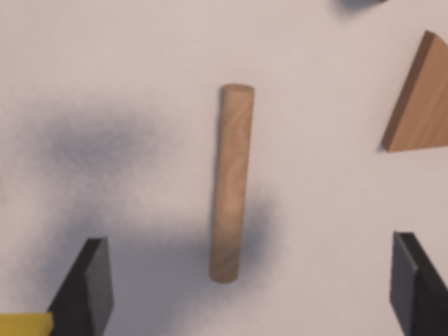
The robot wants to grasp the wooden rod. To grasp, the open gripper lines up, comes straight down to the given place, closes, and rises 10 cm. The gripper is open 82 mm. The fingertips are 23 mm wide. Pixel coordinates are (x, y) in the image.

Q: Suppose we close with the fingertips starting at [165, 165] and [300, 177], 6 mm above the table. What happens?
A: It's held firmly, and lifts cleanly.
